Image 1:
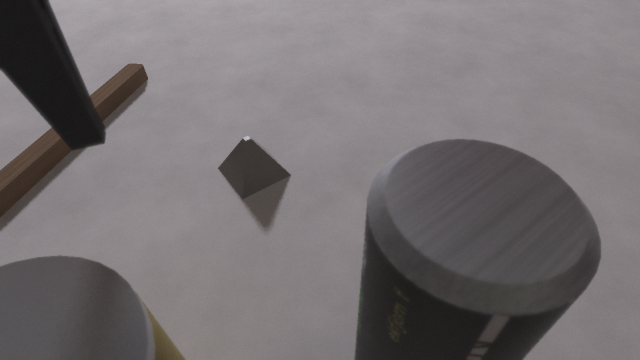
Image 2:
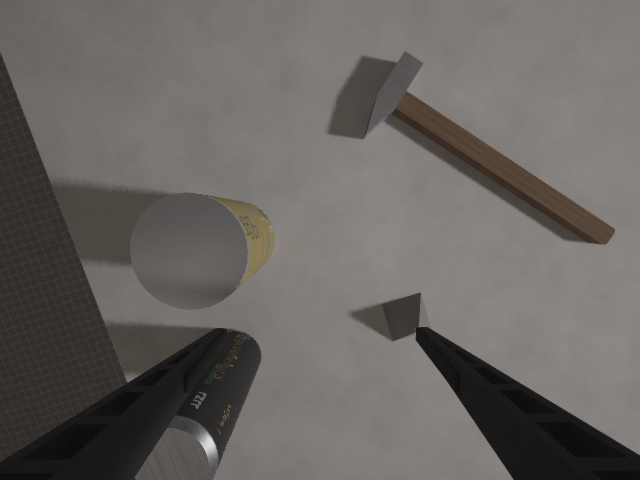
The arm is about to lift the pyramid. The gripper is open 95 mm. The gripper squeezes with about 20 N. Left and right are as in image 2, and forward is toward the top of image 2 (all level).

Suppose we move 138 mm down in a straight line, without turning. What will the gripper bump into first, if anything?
The can
